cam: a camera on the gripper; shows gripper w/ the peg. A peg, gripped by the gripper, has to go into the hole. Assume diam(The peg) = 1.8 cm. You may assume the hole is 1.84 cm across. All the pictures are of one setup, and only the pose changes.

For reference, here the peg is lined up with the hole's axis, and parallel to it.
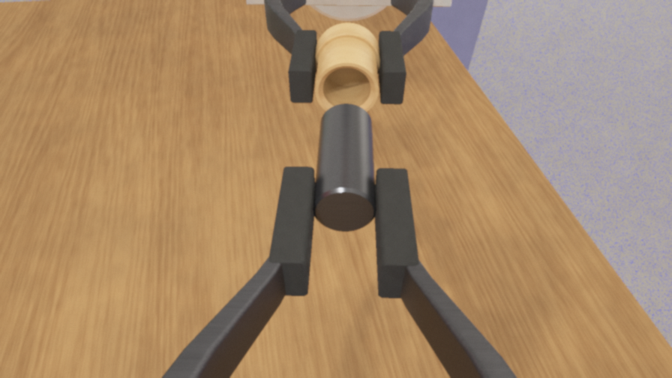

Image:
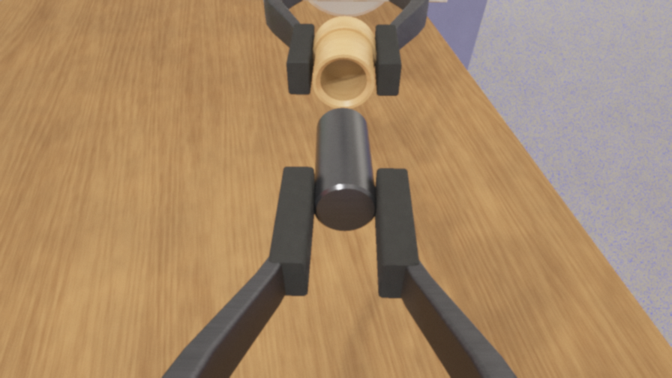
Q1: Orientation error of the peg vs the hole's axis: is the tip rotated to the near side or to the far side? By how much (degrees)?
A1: 3.9° to the far side
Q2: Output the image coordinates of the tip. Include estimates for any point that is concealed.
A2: x=342, y=129
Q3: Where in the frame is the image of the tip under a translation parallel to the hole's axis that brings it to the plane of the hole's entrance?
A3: x=343, y=88
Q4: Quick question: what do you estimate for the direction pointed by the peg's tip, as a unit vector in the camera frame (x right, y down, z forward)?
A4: [-0.01, -0.65, 0.76]
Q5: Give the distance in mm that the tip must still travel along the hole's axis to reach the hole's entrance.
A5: 26.6 mm

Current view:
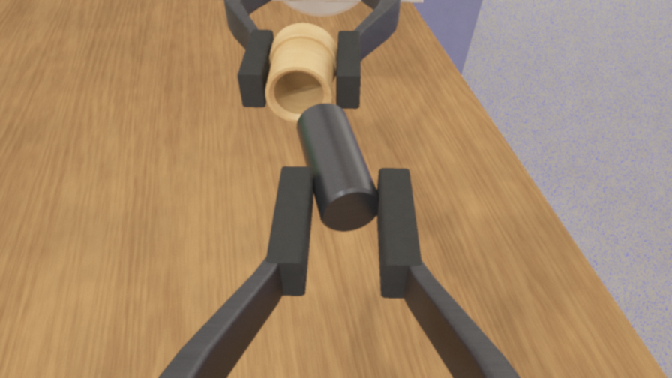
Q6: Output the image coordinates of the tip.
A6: x=321, y=123
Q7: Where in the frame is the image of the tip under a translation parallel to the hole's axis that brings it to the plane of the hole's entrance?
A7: x=323, y=101
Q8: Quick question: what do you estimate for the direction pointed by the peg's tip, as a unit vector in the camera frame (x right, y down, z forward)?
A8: [-0.22, -0.70, 0.68]
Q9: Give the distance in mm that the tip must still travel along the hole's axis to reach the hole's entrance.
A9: 13.5 mm

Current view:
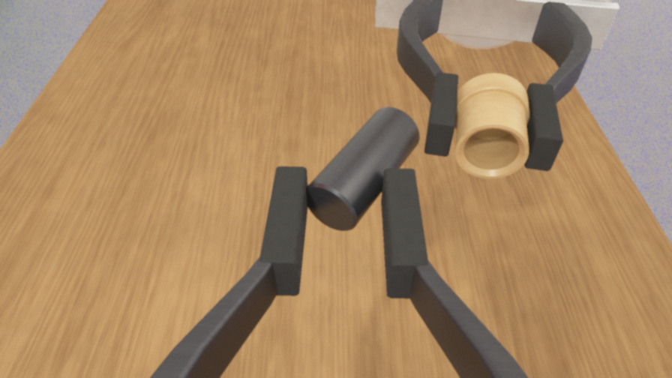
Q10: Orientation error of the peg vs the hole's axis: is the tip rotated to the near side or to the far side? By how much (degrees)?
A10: 0.2° to the near side
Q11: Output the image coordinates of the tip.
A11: x=396, y=128
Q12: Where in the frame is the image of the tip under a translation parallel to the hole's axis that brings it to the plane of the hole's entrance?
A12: x=397, y=121
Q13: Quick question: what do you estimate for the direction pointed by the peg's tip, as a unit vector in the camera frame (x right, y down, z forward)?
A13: [0.53, -0.62, 0.57]
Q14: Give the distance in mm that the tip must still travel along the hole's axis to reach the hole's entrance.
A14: 4.4 mm

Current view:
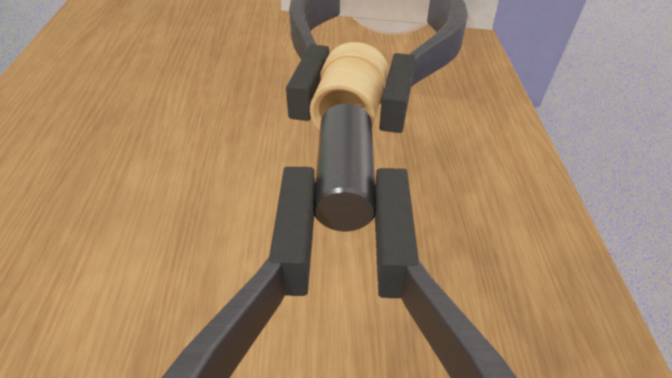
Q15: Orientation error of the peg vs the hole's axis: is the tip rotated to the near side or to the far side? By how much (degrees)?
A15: 2.9° to the far side
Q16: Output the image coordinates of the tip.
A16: x=346, y=124
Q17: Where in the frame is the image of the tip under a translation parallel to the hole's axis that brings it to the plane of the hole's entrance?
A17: x=350, y=110
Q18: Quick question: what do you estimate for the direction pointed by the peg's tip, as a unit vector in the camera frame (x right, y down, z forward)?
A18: [0.03, -0.70, 0.72]
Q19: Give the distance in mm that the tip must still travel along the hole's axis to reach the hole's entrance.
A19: 8.4 mm

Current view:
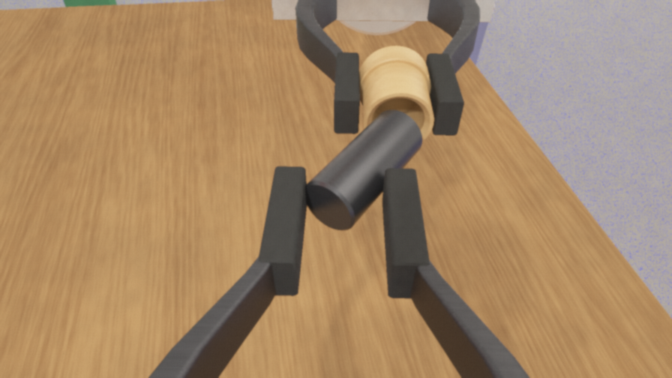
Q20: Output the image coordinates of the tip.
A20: x=399, y=132
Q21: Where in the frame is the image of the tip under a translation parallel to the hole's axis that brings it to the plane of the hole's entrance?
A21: x=398, y=123
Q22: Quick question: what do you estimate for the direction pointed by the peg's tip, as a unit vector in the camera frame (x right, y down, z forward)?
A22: [0.57, -0.59, 0.57]
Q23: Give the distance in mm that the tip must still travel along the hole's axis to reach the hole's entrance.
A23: 5.0 mm

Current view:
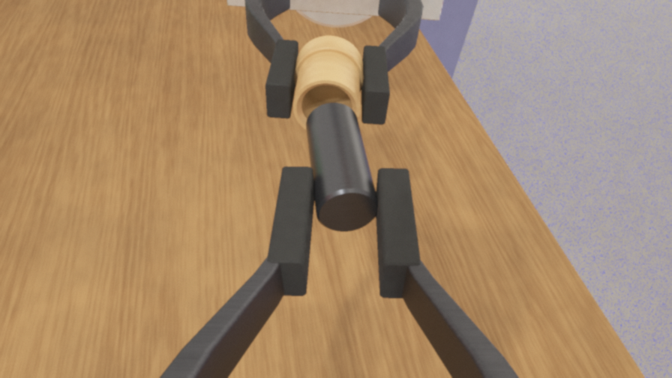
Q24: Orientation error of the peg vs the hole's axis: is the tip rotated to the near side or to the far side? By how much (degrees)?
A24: 0.3° to the near side
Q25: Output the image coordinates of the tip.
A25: x=331, y=123
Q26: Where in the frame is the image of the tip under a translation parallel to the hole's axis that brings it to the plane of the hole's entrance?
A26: x=332, y=109
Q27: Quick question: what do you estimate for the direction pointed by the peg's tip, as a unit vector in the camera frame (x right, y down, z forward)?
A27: [-0.12, -0.71, 0.70]
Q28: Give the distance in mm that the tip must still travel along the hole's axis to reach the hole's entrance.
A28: 8.3 mm

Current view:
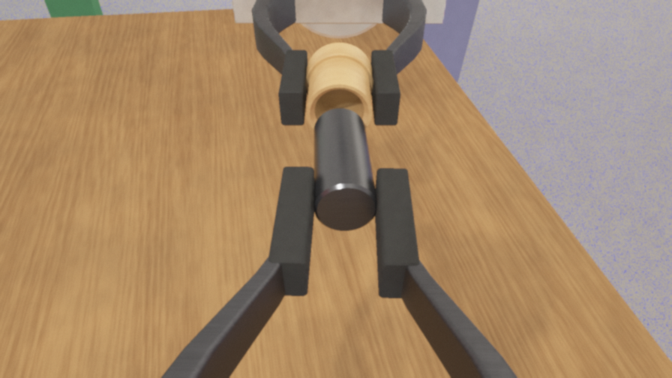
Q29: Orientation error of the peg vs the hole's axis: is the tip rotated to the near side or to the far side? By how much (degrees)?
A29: 2.8° to the far side
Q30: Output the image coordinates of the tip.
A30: x=339, y=129
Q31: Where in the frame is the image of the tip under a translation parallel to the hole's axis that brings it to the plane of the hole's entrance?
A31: x=339, y=113
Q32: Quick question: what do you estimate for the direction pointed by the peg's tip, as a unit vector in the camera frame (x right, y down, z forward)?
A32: [-0.04, -0.64, 0.77]
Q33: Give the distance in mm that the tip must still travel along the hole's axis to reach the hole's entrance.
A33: 10.0 mm
